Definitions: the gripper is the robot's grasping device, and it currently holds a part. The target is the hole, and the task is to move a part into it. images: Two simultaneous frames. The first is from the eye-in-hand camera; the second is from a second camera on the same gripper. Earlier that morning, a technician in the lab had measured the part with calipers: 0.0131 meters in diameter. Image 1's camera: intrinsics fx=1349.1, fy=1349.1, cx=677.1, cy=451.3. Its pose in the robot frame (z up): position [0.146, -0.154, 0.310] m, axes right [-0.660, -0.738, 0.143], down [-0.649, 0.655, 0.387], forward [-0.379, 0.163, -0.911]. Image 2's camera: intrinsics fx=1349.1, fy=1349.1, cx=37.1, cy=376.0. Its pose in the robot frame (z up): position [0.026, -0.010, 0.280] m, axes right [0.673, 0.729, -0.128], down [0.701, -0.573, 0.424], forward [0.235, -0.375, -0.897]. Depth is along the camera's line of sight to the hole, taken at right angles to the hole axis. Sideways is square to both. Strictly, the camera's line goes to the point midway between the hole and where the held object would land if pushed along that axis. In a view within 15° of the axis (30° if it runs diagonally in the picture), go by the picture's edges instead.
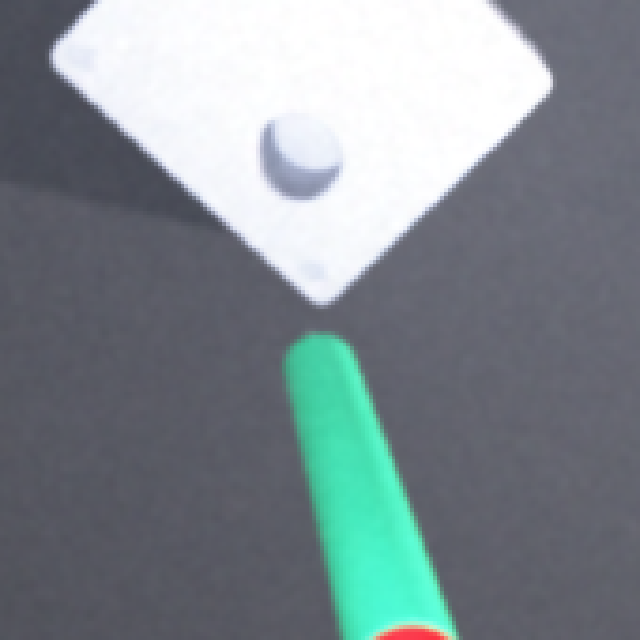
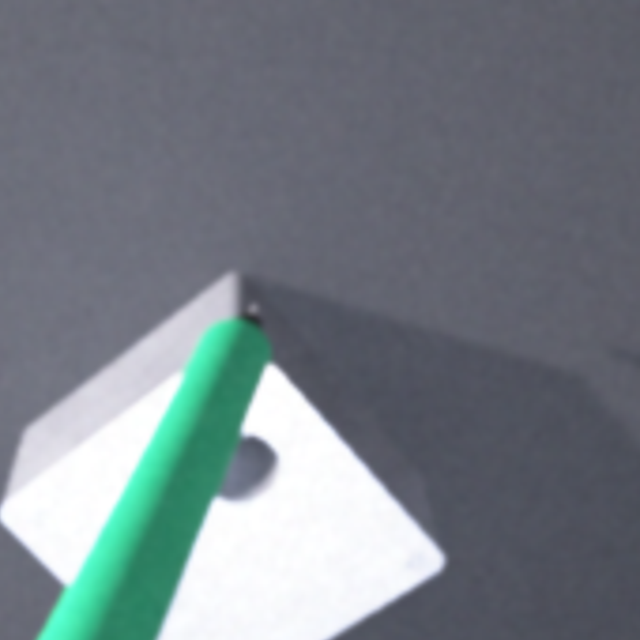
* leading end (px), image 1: (310, 335)
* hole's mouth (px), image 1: (297, 158)
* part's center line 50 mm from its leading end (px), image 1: (335, 421)
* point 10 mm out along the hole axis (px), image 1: (291, 168)
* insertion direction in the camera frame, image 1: [-0.14, -0.39, 0.91]
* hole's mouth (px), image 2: (240, 469)
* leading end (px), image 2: (254, 310)
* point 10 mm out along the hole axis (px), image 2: (240, 493)
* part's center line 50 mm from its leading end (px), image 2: (201, 424)
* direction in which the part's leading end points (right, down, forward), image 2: [0.31, -0.41, 0.86]
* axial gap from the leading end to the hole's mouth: 2 mm
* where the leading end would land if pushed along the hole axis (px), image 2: (254, 306)
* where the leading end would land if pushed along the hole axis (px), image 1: (311, 332)

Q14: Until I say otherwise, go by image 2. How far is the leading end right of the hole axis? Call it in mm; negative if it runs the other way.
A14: 4

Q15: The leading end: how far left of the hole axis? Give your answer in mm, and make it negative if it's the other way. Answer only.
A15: -4

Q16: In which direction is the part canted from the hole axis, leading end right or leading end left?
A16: right

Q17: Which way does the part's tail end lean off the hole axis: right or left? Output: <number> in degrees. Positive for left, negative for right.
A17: 11

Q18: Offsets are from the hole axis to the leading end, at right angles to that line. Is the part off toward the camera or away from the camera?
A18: toward the camera

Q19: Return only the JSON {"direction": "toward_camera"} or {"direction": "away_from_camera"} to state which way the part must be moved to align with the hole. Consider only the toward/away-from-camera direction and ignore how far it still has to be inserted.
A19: {"direction": "away_from_camera"}
